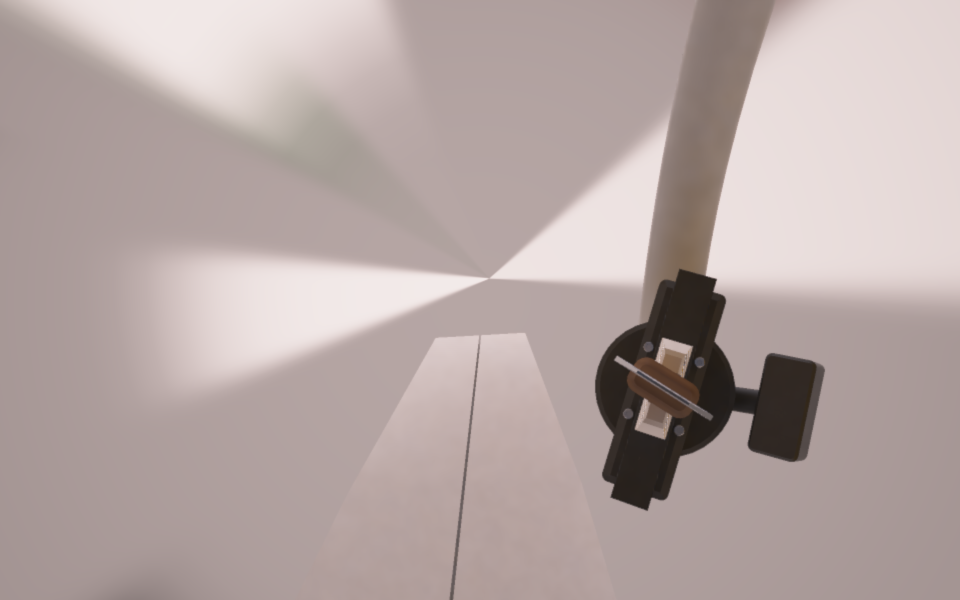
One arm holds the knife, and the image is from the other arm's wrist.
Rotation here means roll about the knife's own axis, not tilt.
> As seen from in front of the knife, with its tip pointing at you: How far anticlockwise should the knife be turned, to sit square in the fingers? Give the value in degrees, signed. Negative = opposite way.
15
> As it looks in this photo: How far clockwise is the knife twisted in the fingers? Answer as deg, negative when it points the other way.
15
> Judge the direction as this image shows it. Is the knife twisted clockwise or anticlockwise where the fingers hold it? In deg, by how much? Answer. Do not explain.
15° clockwise
